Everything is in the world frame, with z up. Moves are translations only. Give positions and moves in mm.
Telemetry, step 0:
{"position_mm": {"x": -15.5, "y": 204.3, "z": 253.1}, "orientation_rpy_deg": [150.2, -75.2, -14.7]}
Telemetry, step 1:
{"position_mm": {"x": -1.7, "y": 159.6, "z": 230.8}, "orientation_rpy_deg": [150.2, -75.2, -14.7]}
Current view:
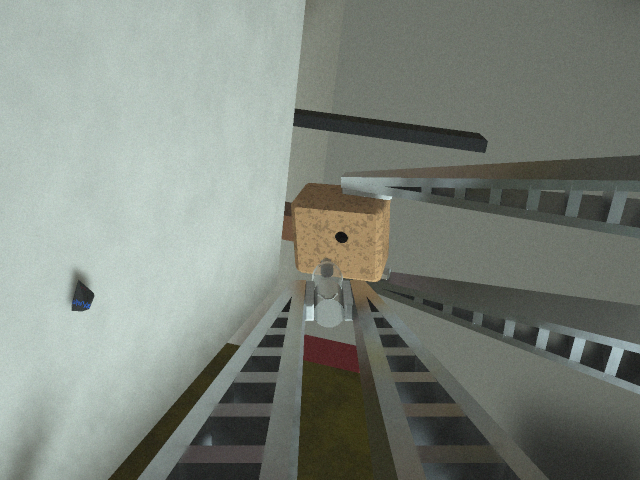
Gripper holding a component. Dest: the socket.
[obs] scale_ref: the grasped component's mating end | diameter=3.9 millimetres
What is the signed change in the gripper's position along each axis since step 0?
{"x": 13.8, "y": -44.7, "z": -22.3}

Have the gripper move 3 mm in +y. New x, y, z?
{"x": -1.7, "y": 162.6, "z": 230.8}
